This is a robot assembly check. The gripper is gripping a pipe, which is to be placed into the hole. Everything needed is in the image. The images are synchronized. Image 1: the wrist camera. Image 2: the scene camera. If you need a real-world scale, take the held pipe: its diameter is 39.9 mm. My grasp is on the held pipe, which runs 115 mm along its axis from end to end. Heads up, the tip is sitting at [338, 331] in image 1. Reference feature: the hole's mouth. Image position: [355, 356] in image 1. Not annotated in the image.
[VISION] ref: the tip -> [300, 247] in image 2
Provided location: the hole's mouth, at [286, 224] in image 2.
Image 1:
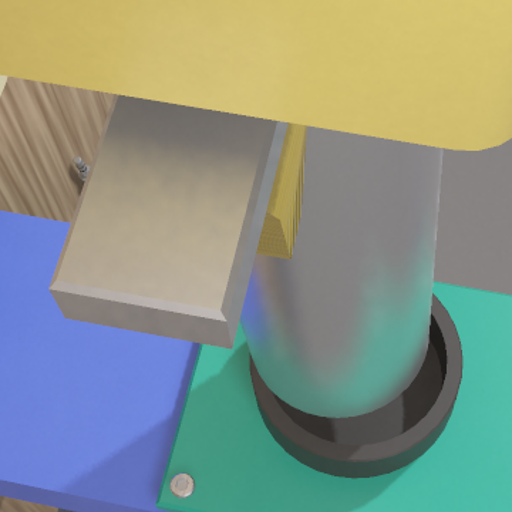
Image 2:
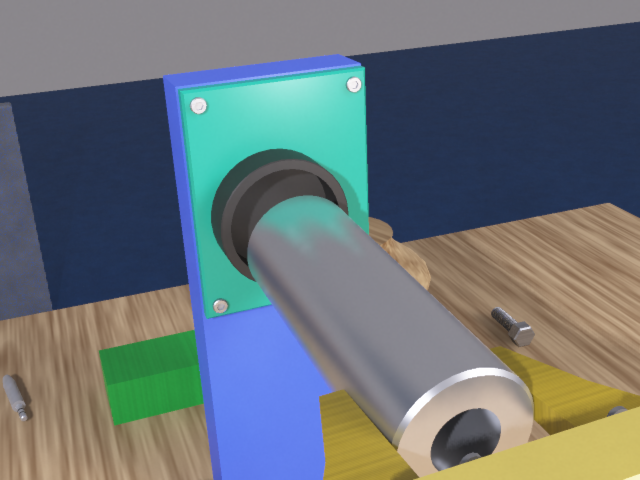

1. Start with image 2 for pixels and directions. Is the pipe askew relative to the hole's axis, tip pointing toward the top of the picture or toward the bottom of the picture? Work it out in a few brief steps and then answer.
Tip at [300, 247]
50 mm back along its center line: [356, 313]
If it were straight, that would be at [356, 307]
The difference has a component of 6.8 px toward the bottom of the picture
At about 2.92 px/mm, that's 6.8 / 2.92 = 2.3 mm
Its tail end leans asin(2.3 / 50) = 3° that way, so its tip points toward the top of the picture
=> up

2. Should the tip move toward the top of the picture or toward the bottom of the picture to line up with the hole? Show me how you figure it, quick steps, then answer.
Tip at [300, 247], hole at [286, 224]
Gap along the axis ≈ 13.8 mm
Pushed straight in, it lands at [287, 234]
Its miss has a component of 9.9 px toward the bottom of the picture
Scale that way ≈ 2.51 px/mm
Offset = 9.9 / 2.51 = 3.9 mm
=> up
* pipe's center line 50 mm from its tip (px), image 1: [324, 220]
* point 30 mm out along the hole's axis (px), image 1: [357, 304]
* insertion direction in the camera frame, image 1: [0.03, 0.43, 0.90]
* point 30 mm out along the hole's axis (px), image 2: [315, 254]
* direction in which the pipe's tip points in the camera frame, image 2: [-0.36, -0.40, 0.84]
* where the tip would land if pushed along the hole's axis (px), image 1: [339, 354]
